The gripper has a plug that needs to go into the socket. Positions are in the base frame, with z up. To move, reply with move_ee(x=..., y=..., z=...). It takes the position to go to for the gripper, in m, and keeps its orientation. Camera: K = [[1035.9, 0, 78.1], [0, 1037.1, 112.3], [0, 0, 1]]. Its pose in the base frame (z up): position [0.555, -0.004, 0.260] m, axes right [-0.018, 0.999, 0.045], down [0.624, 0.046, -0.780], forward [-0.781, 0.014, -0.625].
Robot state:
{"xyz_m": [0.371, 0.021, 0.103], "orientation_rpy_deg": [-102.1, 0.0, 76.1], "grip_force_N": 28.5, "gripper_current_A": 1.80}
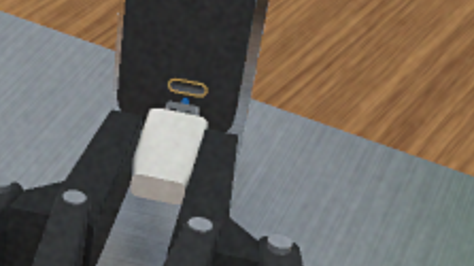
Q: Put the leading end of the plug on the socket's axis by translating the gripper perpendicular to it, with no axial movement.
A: move_ee(x=0.371, y=0.021, z=0.103)
